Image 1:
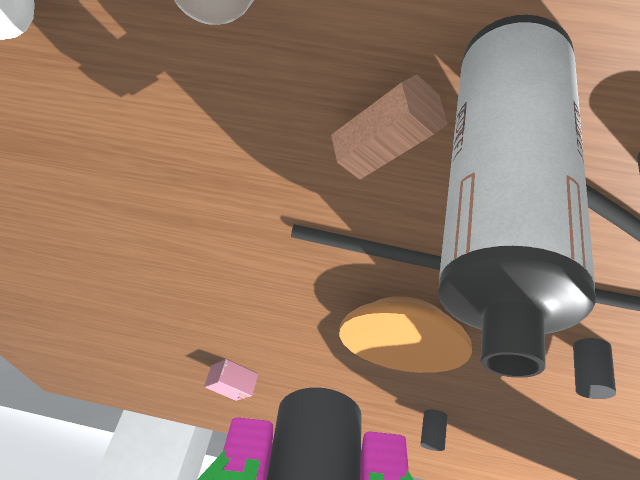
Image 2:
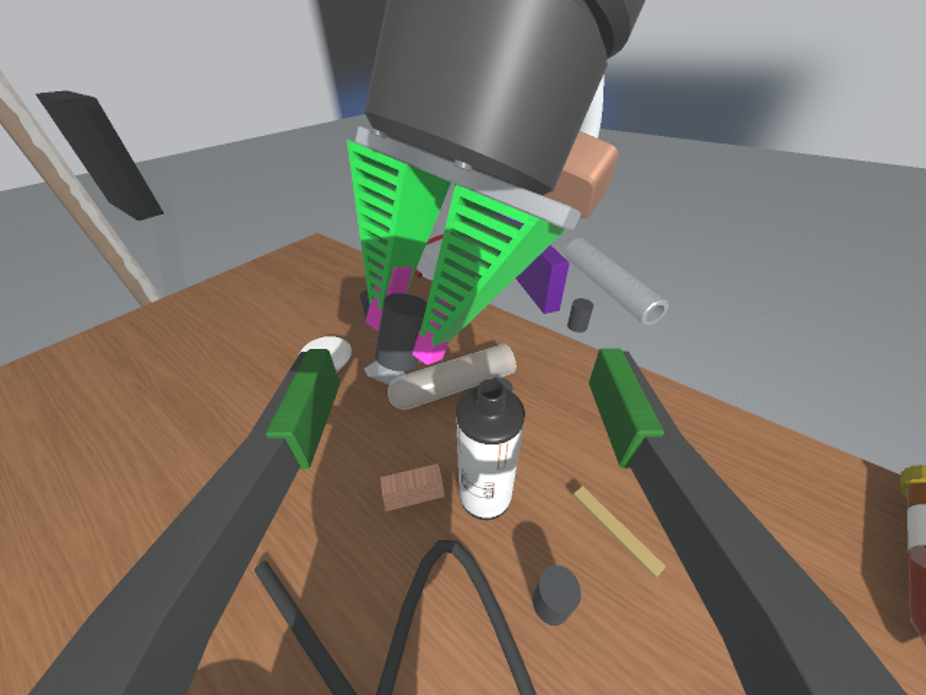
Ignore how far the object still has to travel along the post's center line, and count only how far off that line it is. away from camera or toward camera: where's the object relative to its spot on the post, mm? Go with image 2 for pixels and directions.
away from camera, 11 mm
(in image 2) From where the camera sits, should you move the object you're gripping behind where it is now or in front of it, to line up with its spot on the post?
In front
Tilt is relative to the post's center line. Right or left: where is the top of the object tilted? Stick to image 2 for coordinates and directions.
right
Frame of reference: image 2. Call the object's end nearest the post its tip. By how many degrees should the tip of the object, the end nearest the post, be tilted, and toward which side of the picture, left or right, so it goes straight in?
17.2° to the right
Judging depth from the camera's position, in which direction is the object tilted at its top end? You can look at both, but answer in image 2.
Away from the camera's position
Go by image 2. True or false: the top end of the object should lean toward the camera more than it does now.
True
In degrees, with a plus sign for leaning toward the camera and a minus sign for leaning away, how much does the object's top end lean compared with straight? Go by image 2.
-8.8°
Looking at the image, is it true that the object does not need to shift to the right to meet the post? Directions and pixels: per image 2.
No
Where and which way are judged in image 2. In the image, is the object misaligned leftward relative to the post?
Yes
